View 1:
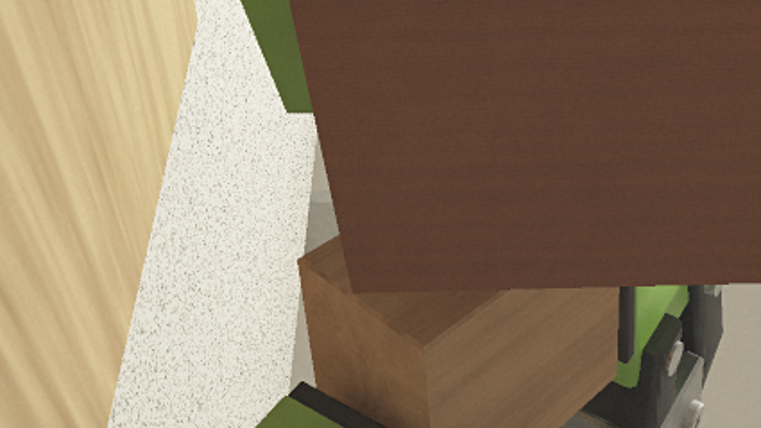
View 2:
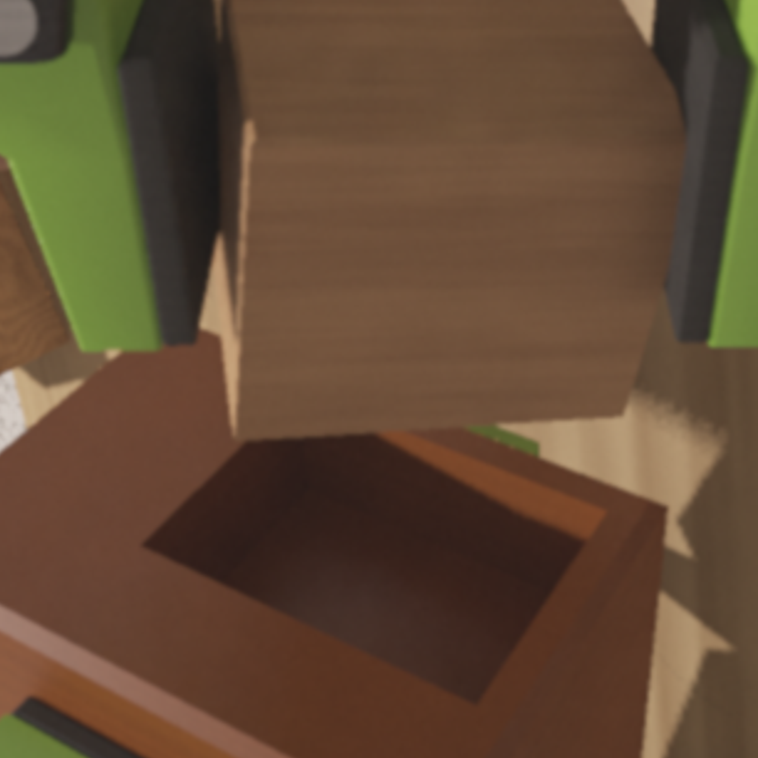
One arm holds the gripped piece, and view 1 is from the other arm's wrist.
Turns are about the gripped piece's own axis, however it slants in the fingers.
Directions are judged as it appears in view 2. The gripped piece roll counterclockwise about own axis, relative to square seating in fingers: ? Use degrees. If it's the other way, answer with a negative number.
11
